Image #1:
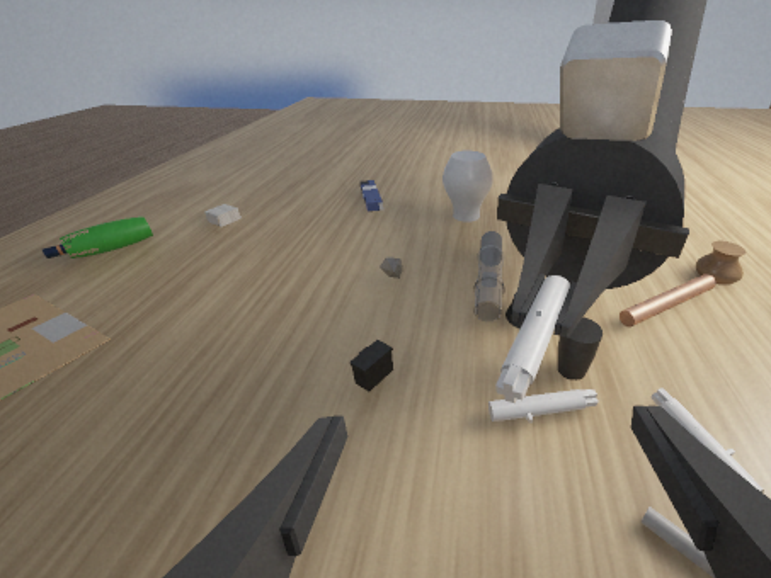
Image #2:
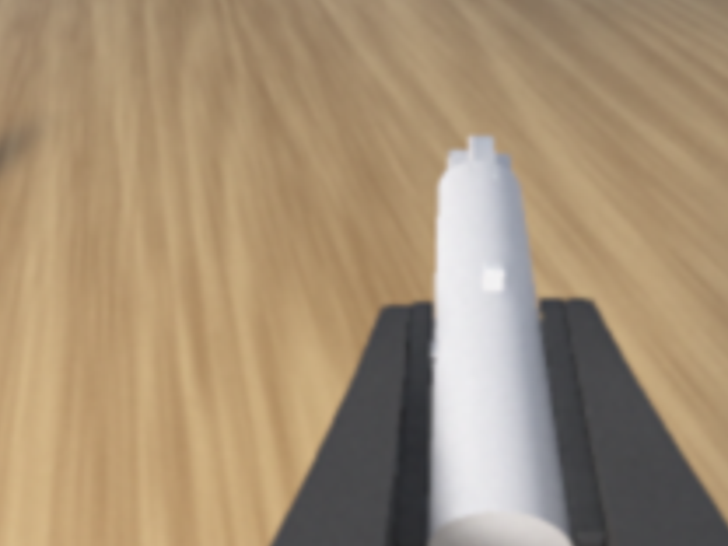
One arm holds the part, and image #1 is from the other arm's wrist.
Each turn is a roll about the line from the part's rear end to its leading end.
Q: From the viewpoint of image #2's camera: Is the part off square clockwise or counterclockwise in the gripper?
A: Clockwise
